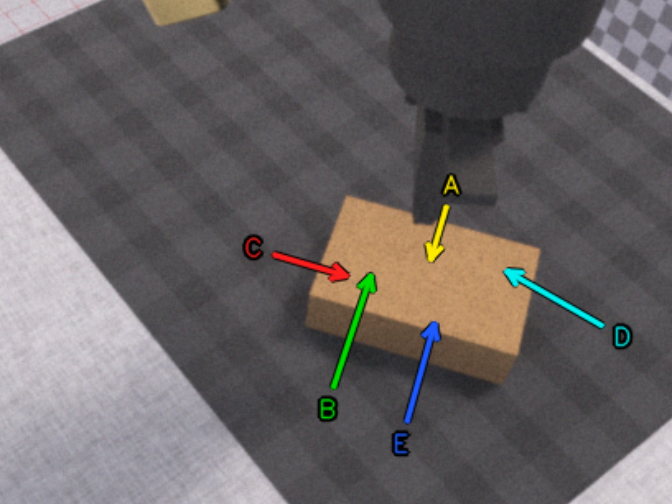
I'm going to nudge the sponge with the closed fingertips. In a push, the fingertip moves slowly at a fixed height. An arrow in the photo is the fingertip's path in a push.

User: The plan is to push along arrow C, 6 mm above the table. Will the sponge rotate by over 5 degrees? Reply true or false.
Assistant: false
